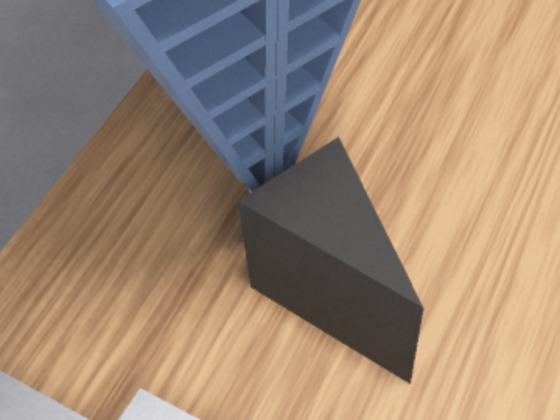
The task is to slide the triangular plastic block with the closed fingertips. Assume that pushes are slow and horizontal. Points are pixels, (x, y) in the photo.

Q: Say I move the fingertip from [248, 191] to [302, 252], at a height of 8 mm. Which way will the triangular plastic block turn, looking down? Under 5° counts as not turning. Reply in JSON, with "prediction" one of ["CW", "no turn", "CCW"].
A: {"prediction": "no turn"}
